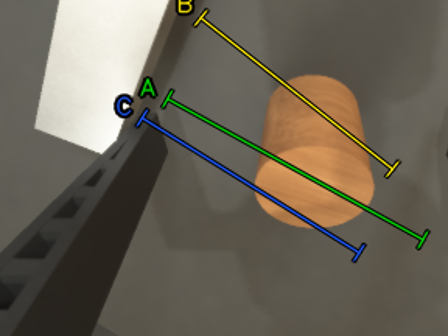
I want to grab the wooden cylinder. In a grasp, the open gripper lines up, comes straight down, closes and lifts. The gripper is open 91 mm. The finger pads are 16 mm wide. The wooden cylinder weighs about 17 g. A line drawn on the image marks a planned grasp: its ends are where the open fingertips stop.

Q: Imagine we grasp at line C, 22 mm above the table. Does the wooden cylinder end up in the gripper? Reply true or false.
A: false
